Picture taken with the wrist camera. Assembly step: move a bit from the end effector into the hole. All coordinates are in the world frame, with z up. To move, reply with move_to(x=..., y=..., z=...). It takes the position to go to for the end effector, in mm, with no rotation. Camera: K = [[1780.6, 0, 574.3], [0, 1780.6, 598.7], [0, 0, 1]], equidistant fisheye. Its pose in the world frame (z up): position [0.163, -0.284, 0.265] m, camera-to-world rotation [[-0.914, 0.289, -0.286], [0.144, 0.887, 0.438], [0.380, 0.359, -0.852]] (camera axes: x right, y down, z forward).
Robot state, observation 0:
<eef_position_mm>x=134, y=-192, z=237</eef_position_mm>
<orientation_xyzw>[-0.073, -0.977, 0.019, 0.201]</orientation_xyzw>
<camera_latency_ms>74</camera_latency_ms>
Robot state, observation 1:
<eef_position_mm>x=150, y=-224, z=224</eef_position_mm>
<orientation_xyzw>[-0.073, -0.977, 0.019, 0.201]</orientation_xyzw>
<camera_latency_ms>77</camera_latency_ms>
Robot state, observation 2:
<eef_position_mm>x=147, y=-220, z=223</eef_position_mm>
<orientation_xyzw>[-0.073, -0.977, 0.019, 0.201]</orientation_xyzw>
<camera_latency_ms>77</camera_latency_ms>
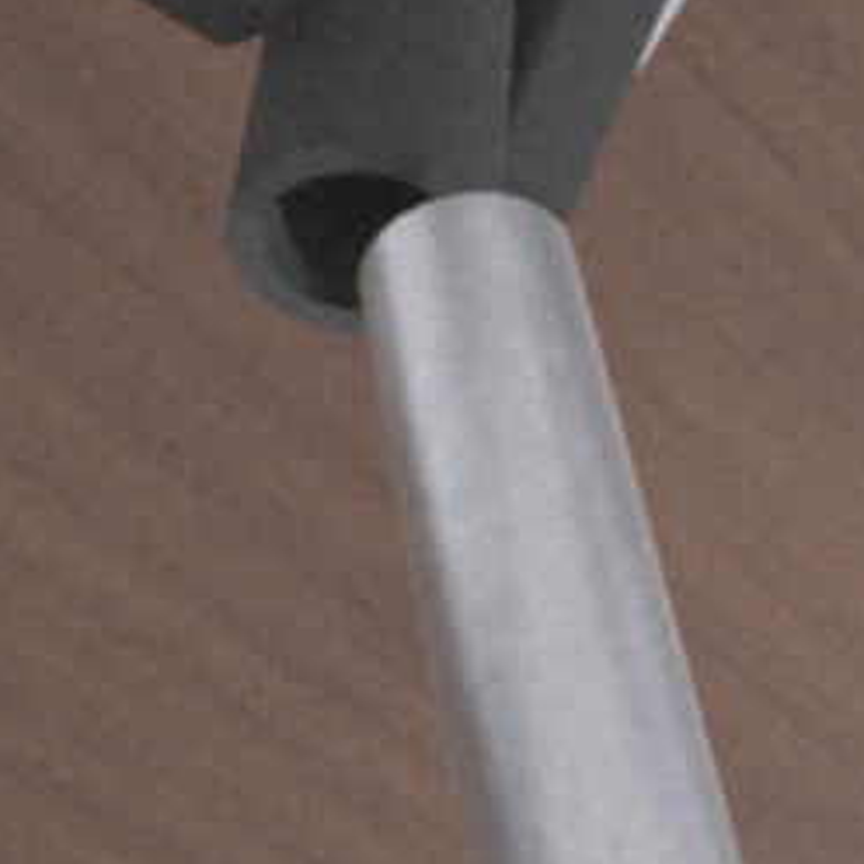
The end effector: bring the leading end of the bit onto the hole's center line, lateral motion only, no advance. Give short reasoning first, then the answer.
Now at x=147, y=-220, z=223
Move by x=6, y=3, z=-5
x: 147 + 6 = 153
y: -220 + 3 = -217
z: 223 - 5 = 218
Answer: move_to(x=153, y=-217, z=218)

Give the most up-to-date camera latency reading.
77 ms
